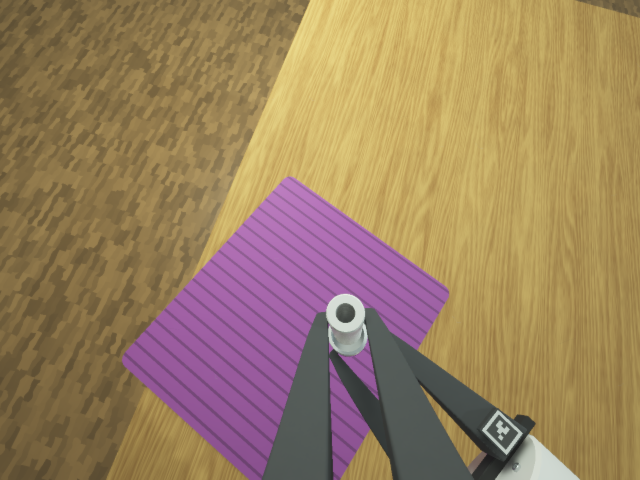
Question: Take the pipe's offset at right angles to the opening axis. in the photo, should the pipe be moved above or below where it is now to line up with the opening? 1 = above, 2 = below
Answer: 2

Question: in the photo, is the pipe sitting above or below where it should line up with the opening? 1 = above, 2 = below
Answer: 1
